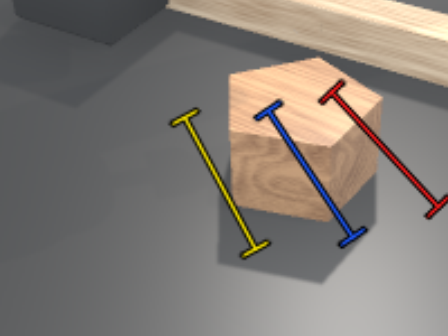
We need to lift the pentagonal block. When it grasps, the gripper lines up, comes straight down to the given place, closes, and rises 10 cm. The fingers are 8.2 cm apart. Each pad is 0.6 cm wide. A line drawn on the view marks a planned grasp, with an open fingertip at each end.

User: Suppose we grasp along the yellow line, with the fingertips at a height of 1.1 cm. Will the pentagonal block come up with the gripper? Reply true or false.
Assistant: false
